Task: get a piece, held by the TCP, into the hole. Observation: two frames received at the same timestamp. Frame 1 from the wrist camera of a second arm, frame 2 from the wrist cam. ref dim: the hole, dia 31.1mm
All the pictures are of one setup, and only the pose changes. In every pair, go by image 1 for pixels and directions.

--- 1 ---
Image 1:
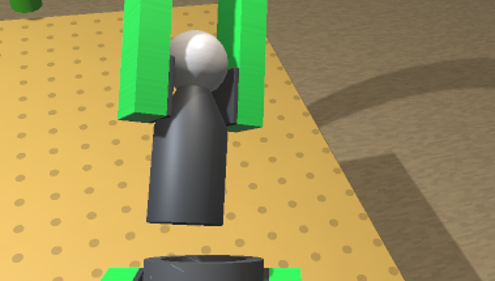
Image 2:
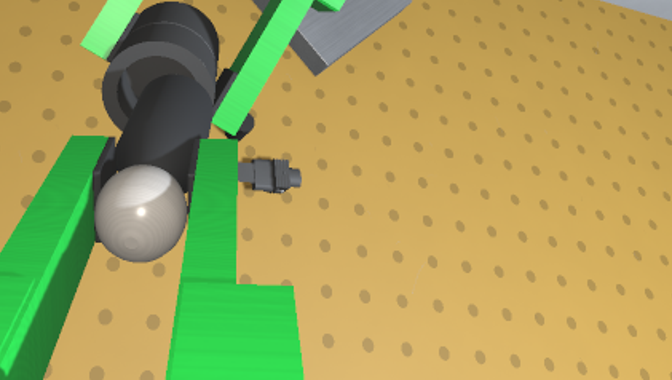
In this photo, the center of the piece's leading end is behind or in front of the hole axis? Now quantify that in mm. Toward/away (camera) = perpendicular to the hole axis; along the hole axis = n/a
In front, 3.5 mm
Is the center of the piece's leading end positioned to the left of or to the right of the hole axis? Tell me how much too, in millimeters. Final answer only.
Left, 7.2 mm

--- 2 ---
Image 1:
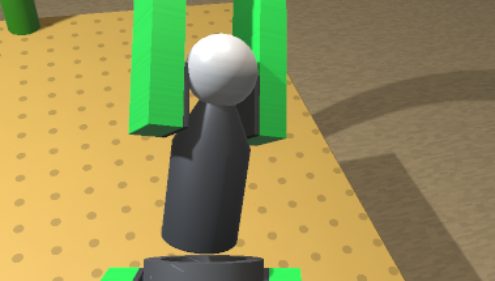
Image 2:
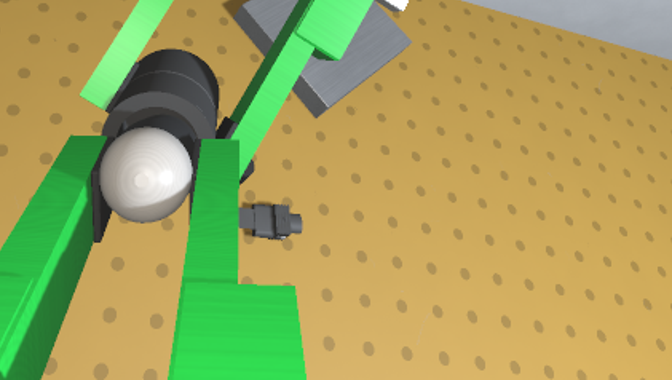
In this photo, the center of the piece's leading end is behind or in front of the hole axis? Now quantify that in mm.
In front, 2.1 mm
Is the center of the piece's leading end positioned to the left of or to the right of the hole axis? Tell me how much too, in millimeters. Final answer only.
Left, 1.9 mm

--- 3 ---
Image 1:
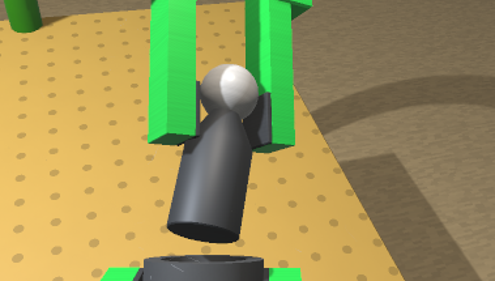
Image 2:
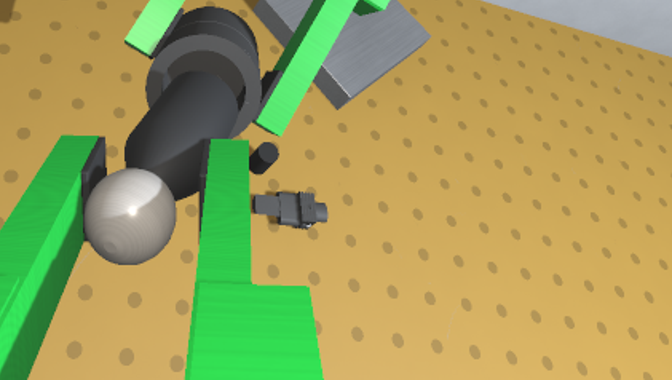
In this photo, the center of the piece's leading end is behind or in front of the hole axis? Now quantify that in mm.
Behind, 1.9 mm
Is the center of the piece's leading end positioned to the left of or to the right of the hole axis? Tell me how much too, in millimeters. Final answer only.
Left, 0.8 mm
